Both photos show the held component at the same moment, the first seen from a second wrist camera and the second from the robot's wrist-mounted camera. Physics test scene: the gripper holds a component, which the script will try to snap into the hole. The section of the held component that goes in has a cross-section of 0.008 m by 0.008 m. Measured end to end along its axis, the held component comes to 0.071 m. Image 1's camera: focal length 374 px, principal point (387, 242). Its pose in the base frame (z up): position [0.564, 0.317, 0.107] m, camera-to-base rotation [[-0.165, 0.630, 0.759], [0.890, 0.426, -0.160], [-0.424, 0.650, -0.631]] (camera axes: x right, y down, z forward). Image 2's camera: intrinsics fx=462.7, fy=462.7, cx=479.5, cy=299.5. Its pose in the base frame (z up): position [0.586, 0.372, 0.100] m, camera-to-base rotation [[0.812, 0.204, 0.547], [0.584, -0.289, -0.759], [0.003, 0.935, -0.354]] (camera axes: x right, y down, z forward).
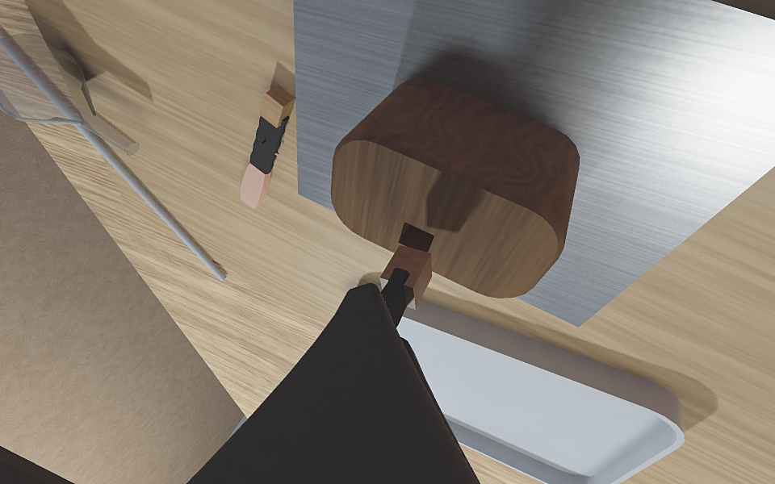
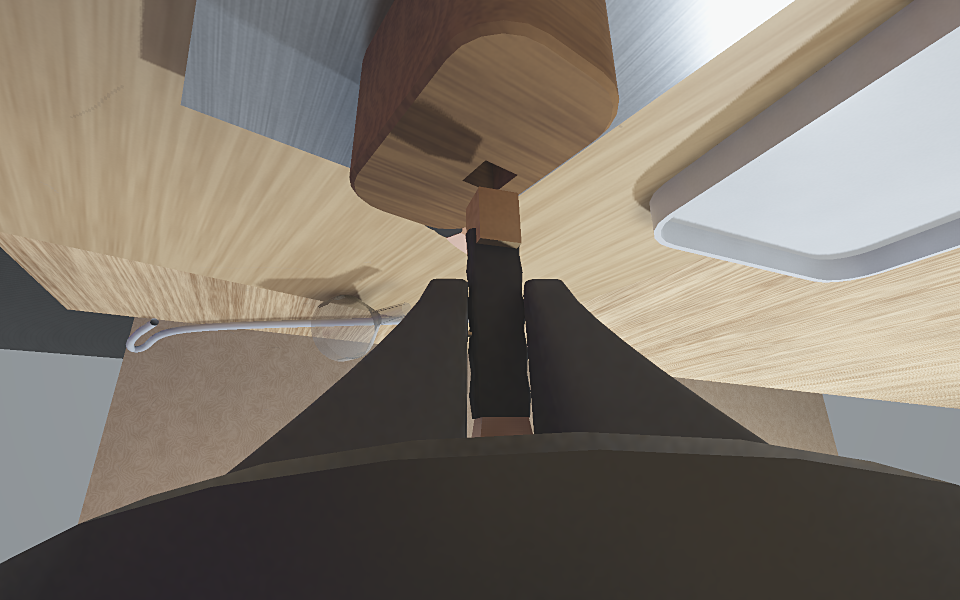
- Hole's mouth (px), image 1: (415, 239)
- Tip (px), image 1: (416, 260)
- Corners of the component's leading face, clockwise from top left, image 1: (399, 244), (431, 252), (432, 275), (402, 266)
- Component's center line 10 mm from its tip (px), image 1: (399, 291)
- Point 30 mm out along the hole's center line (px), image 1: (360, 333)
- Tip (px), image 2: (491, 200)
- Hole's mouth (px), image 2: (489, 177)
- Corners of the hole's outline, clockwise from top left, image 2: (462, 180), (485, 160), (517, 175), (493, 193)
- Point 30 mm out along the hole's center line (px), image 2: (491, 314)
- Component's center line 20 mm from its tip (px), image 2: (495, 296)
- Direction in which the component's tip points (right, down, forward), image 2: [-0.03, -0.94, 0.33]
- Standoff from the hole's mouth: 7.7 mm
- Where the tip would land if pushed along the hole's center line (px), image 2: (490, 167)
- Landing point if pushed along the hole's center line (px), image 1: (427, 239)
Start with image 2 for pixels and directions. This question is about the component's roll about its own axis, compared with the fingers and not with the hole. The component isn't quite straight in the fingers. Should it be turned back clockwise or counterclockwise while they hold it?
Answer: It should be turned back counterclockwise, 18 degrees.
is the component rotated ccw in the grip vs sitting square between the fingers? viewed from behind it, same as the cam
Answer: no
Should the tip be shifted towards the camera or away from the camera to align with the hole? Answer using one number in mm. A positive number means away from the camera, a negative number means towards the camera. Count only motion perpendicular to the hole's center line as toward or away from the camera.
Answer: 3.5
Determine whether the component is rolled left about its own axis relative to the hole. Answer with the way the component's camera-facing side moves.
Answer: Yes
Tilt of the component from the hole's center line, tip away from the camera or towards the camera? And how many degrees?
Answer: 1° towards
